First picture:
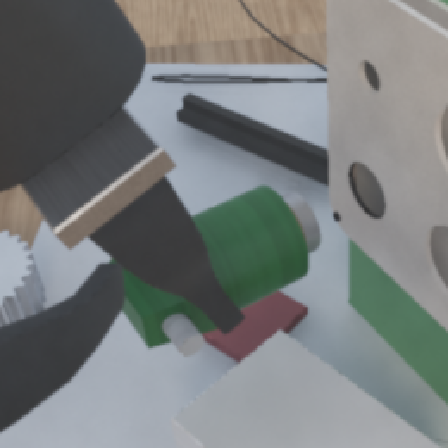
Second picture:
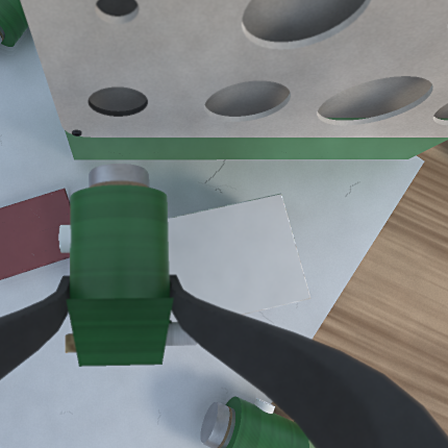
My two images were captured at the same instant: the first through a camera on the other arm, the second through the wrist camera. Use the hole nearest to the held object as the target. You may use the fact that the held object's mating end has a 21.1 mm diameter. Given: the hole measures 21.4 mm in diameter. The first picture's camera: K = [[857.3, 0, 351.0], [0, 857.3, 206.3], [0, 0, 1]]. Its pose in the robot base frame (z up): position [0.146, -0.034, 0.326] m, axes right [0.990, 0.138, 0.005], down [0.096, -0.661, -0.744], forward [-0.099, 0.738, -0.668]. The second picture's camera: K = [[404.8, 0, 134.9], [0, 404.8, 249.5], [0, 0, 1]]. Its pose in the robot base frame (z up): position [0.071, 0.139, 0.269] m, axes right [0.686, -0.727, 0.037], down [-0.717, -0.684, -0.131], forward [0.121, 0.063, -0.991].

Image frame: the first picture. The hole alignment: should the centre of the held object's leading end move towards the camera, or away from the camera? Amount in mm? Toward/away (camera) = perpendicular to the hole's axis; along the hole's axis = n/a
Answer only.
0 mm
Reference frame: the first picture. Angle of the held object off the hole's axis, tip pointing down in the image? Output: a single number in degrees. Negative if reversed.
0
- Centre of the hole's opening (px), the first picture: (366,190)
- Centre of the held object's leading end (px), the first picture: (304,220)
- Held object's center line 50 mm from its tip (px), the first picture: (168,286)
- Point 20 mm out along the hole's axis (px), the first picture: (318,213)
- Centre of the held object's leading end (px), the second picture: (118,173)
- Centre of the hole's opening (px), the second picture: (118,102)
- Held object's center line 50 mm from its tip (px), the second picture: (120,318)
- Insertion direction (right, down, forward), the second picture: [-0.02, -0.99, 0.13]
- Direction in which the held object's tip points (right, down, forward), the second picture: [-0.02, -0.99, 0.13]
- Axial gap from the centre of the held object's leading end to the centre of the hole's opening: 26 mm
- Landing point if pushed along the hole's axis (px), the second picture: (118,102)
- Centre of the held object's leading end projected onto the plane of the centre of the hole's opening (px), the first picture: (366,190)
